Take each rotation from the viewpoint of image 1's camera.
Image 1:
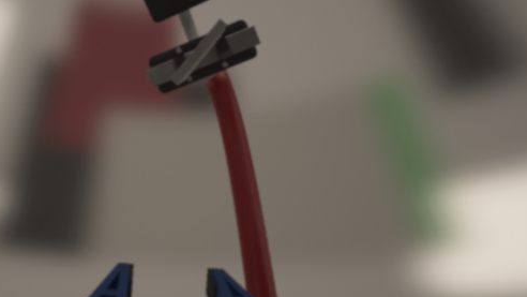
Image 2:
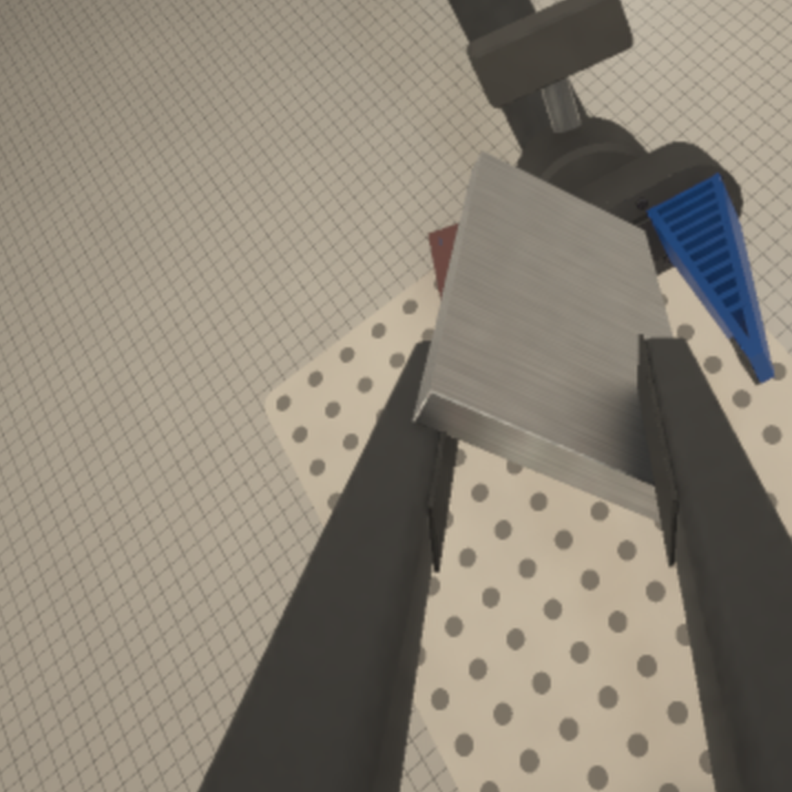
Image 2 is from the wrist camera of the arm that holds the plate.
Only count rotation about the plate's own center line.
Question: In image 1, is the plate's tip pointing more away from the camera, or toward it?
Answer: Toward
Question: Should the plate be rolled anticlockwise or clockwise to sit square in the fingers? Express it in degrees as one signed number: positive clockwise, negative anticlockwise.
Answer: 29
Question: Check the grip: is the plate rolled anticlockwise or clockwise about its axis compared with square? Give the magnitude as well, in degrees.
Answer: Anticlockwise, 29°
